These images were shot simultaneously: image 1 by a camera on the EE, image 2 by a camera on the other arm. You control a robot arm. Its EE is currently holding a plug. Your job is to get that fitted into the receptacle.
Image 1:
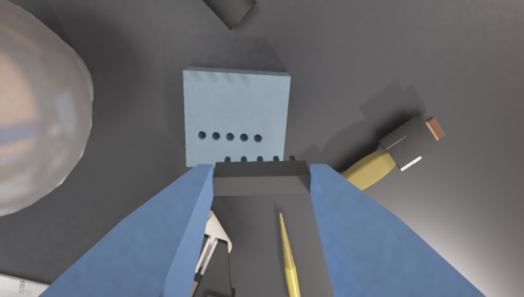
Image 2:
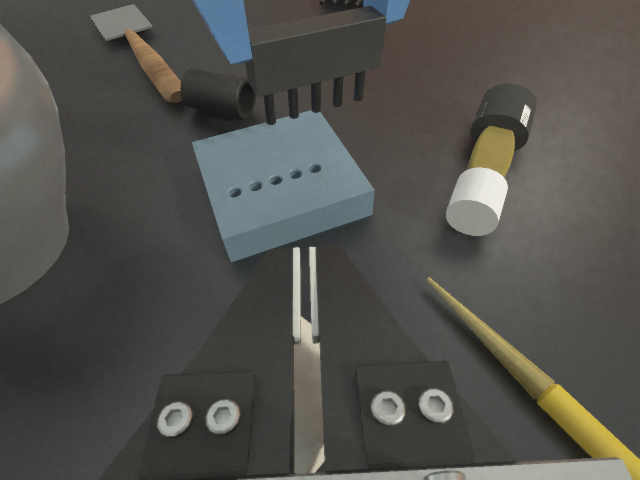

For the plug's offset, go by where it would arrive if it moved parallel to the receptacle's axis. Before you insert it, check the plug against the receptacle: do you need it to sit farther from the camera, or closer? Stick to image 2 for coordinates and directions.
Closer
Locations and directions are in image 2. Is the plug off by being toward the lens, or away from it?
Away from the lens, 4 mm.
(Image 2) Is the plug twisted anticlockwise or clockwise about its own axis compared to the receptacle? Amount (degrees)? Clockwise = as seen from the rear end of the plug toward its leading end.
Anticlockwise, 3°
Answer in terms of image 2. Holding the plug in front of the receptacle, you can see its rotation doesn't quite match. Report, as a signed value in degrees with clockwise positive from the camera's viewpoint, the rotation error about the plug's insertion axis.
-3 degrees
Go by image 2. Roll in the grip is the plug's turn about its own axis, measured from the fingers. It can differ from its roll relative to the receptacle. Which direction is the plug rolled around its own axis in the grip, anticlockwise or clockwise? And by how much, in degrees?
0°
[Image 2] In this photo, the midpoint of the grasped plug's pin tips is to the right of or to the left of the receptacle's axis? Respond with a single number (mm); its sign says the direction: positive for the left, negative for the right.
-17
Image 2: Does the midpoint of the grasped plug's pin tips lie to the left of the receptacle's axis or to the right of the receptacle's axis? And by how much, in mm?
Right, 17 mm
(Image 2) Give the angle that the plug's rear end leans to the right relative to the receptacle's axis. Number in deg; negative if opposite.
2
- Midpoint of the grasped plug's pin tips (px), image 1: (259, 158)
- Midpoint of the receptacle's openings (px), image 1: (229, 136)
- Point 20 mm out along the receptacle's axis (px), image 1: (226, 150)
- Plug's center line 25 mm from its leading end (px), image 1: (262, 183)
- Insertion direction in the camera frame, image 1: [0.00, -0.38, 0.92]
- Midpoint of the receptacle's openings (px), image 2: (275, 179)
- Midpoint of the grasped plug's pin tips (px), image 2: (316, 110)
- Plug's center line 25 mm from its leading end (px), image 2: (315, 32)
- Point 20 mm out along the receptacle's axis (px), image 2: (267, 136)
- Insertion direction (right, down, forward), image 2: [0.04, 0.61, 0.79]
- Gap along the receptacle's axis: 26 mm
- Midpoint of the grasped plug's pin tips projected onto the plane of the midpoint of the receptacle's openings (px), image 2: (319, 168)
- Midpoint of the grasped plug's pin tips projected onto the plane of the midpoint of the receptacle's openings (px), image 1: (260, 140)
